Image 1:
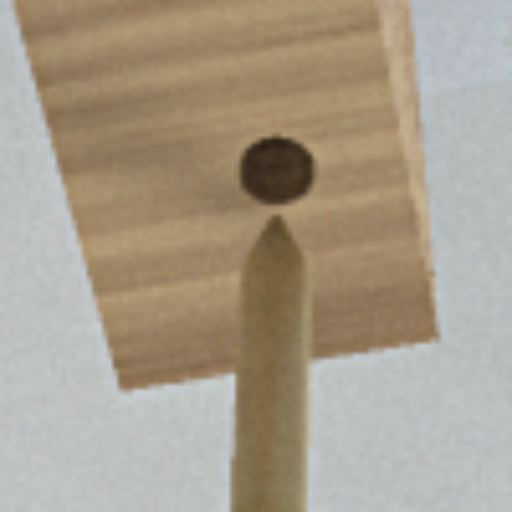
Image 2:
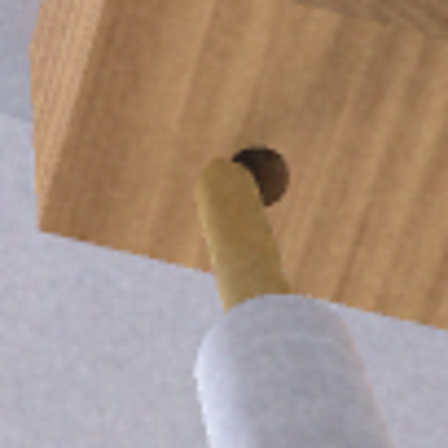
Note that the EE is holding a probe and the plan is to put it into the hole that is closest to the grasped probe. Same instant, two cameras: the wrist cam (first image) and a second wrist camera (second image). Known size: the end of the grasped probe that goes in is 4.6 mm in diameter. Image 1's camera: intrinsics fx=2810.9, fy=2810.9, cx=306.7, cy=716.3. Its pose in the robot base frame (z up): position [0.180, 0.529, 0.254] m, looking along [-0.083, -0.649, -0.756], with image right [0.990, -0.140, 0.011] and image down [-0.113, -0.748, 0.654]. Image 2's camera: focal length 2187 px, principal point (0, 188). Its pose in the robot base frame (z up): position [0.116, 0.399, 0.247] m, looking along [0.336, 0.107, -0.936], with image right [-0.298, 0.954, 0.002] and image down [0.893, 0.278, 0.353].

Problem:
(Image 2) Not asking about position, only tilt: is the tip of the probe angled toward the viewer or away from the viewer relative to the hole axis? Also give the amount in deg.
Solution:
1° away
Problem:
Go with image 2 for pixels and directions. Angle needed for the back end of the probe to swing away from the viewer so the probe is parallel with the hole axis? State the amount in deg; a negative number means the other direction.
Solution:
1
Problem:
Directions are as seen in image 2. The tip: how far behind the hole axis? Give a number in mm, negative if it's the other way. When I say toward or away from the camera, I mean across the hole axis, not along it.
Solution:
-2.4
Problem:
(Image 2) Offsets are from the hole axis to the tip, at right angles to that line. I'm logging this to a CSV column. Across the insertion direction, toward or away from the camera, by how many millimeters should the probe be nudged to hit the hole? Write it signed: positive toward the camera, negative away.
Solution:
-2.4
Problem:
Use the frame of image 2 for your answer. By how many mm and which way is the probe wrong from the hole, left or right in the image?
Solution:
2.5 mm left
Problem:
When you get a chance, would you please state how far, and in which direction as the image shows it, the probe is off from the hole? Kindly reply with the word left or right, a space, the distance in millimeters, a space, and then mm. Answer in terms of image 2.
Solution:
left 2.5 mm
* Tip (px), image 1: (276, 218)
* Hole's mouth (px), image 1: (276, 171)
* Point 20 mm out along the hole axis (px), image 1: (277, 337)
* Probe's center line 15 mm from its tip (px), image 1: (273, 343)
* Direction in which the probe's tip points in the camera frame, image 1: [0.01, -0.66, 0.75]
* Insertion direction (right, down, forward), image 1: [-0.01, -0.65, 0.76]
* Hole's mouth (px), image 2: (256, 178)
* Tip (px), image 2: (216, 160)
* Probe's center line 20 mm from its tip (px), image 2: (244, 254)
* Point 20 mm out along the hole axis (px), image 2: (289, 279)
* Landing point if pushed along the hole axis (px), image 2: (216, 159)
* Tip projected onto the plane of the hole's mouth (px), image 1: (276, 217)
